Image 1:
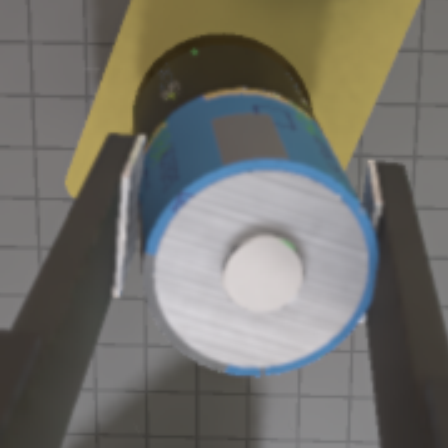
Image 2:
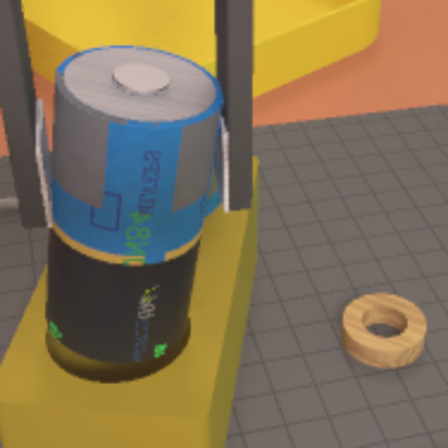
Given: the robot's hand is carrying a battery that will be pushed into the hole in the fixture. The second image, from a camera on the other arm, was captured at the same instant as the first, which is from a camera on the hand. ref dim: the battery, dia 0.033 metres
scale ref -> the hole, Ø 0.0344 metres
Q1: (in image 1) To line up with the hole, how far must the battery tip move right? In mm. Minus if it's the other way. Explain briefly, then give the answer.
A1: Tip at [221, 130], hole at [222, 121]
Gap along the axis ≈ 5.0 mm
Pushed straight in, it lands at [222, 122]
Its miss has a component of 0.2 px right
Scale that way ≈ 5.28 px/mm
Offset = 0.2 / 5.28 = 0.0 mm
So: 0.0

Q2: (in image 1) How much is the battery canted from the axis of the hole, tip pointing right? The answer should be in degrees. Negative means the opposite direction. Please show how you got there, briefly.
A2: Tip at [221, 130]
50 mm back along its center line: [253, 239]
If it were straight, that would be at [199, 234]
The difference has a component of 53.2 px right
At about 6.84 px/mm, that's 53.2 / 6.84 = 7.8 mm
Its tail end leans asin(7.8 / 50) = 9° that way, so its tip points left
So: -9

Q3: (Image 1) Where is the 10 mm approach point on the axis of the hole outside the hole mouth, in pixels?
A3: [219, 138]

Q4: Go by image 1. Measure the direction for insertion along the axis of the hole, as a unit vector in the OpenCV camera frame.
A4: [0.03, -0.30, 0.95]

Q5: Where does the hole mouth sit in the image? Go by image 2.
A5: [119, 330]

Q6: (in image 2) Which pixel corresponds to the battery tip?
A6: [117, 314]

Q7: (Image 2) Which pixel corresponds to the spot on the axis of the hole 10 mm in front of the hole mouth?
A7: [115, 298]

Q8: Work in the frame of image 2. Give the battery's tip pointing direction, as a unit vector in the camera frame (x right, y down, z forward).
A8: [-0.19, 0.79, 0.59]

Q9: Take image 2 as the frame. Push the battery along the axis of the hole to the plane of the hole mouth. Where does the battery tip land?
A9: [119, 330]
